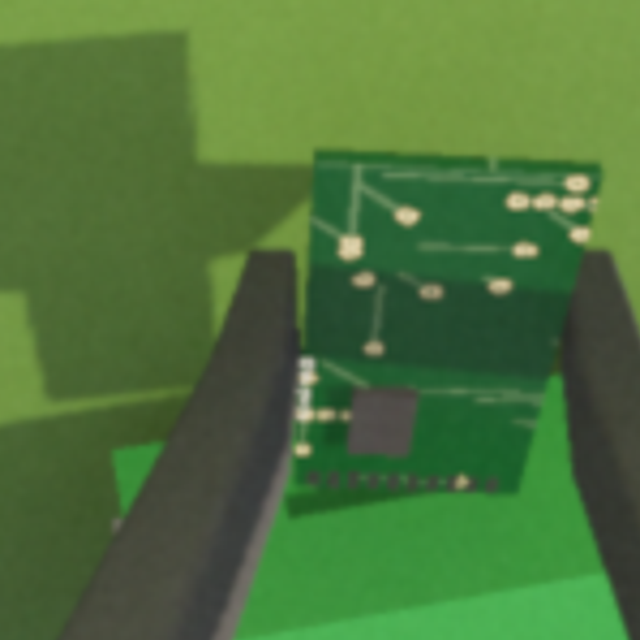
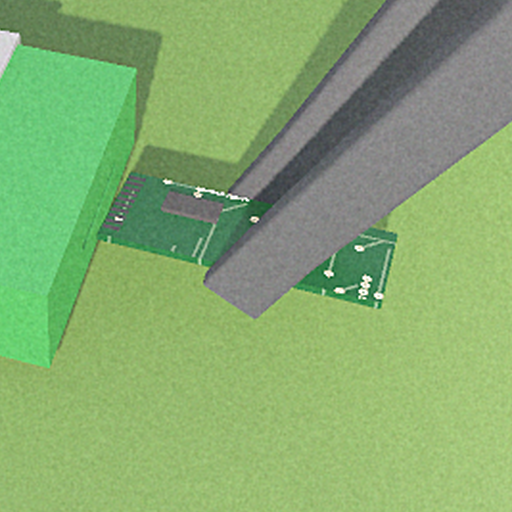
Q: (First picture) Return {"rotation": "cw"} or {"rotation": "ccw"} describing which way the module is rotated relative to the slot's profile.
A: {"rotation": "cw"}
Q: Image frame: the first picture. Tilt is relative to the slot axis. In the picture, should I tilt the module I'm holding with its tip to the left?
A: No
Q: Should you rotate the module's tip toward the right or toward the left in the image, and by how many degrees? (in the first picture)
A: Toward the right, 3°
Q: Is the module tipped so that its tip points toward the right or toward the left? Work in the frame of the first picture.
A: Its tip points toward the left.
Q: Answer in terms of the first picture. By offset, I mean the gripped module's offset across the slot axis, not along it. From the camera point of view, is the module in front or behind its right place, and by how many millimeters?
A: In front, 1 mm
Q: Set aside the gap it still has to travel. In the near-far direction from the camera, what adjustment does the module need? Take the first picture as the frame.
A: Move it farther from the camera.
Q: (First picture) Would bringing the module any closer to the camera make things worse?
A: Yes
